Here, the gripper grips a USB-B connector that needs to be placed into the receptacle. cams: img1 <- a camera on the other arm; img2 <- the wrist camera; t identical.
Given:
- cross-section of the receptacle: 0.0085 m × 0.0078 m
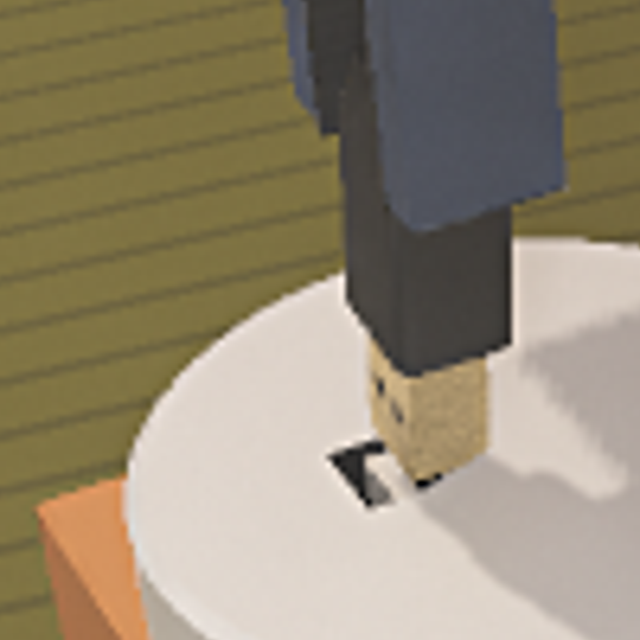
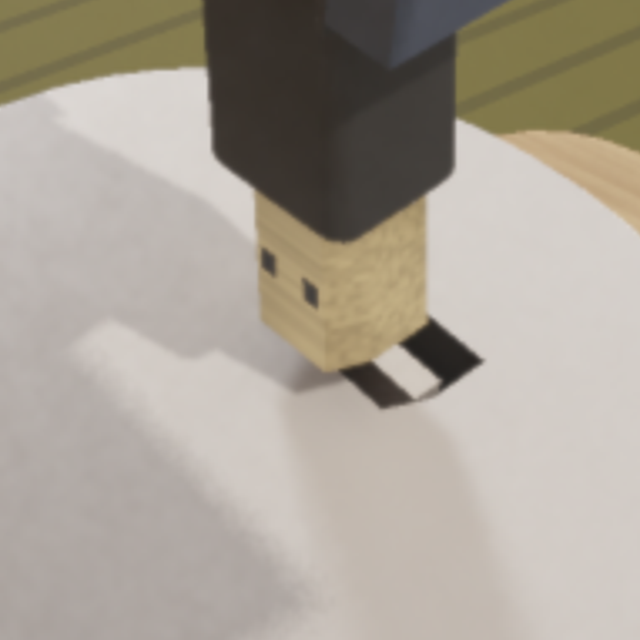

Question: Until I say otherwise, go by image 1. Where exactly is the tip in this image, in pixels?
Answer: (432, 442)
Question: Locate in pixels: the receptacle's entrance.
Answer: (391, 467)
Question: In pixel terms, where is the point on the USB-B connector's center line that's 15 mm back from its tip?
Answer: (428, 294)
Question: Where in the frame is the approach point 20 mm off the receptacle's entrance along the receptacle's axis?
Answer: (364, 258)
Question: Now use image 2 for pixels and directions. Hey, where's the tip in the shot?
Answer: (335, 319)
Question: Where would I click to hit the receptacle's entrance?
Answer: (390, 347)
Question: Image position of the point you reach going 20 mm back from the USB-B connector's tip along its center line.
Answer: (328, 54)
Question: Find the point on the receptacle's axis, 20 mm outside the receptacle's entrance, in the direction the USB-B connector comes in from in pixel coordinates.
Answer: (424, 102)
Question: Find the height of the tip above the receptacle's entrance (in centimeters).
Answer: 0.27 cm
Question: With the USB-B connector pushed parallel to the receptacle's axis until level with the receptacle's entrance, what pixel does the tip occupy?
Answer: (332, 349)
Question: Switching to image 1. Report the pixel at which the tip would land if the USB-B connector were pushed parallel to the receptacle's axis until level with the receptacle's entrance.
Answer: (435, 469)
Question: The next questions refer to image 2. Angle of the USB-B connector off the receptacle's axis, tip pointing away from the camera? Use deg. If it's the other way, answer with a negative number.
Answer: -2
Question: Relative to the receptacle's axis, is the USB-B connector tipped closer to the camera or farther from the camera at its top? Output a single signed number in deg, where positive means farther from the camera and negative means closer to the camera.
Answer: 2
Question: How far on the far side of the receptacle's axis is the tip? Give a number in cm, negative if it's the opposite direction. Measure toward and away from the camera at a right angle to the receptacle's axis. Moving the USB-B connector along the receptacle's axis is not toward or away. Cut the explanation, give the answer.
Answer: -0.11
